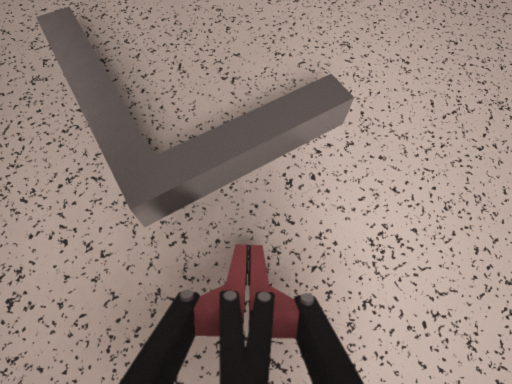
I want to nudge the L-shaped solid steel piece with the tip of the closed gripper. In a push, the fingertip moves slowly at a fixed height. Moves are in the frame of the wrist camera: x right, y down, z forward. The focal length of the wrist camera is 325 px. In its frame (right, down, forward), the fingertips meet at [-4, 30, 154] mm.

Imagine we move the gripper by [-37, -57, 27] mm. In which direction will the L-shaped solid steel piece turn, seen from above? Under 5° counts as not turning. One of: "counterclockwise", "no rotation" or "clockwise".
no rotation

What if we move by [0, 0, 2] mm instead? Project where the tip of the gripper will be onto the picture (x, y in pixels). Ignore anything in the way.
[248, 254]

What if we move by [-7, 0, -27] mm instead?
[228, 269]
